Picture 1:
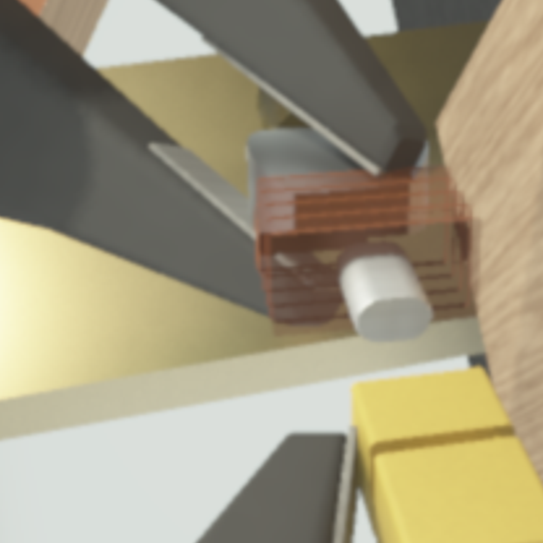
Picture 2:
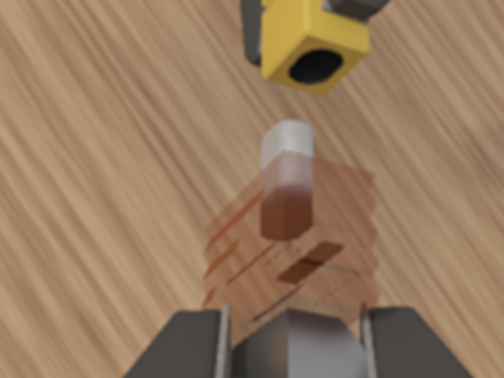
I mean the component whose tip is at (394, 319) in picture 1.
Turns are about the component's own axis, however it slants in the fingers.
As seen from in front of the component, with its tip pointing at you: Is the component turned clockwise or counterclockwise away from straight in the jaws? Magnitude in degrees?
Counterclockwise, 28°
